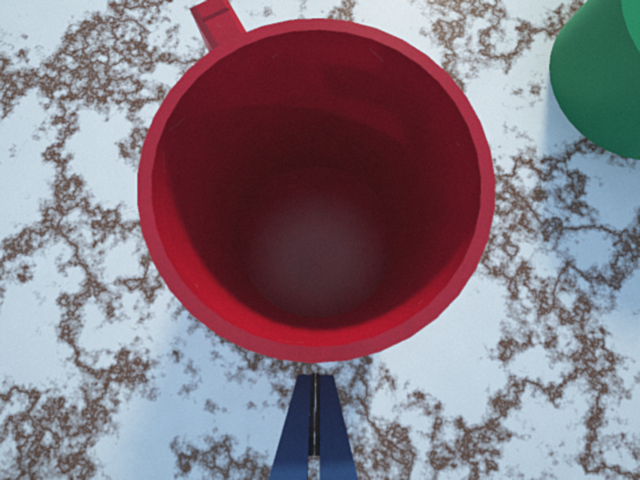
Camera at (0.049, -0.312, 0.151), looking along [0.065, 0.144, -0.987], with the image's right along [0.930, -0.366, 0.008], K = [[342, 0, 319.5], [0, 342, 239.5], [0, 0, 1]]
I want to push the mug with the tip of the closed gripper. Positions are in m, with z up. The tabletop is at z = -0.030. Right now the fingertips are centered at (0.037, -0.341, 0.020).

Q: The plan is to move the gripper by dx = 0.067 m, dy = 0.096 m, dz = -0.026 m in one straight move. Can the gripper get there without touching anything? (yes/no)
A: no

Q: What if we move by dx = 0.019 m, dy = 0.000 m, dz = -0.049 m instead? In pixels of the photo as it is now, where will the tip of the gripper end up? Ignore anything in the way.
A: (351, 342)

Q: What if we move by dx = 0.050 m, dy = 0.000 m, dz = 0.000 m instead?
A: (439, 328)

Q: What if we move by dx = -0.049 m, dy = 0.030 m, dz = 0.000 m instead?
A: (161, 353)

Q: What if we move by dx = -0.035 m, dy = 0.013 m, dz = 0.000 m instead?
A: (213, 382)
